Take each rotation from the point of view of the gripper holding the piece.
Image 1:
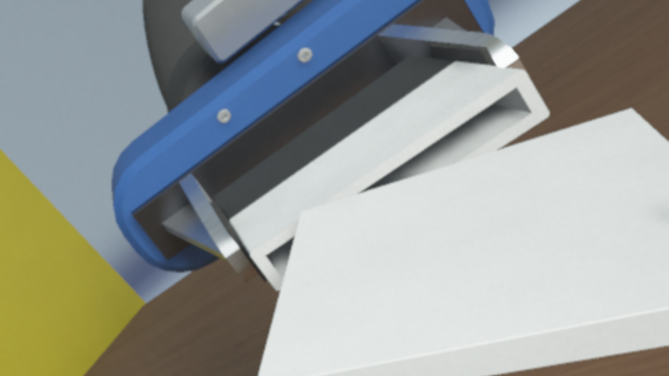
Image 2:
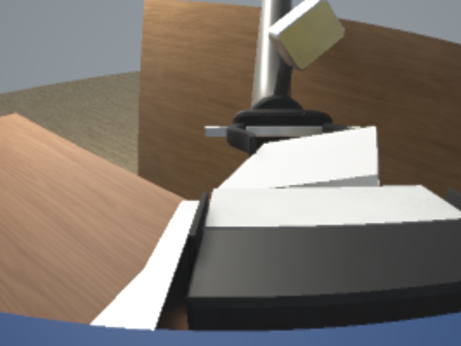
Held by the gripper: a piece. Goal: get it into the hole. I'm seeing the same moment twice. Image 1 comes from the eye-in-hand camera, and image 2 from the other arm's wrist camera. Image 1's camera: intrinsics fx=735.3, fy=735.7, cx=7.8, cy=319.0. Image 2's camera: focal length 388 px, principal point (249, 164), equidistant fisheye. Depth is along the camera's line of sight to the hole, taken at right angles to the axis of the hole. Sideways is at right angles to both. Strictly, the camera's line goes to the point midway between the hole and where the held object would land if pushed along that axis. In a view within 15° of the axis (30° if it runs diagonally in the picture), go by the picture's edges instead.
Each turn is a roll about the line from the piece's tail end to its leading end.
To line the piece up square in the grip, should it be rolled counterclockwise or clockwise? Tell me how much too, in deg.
Counterclockwise, 13.8 deg
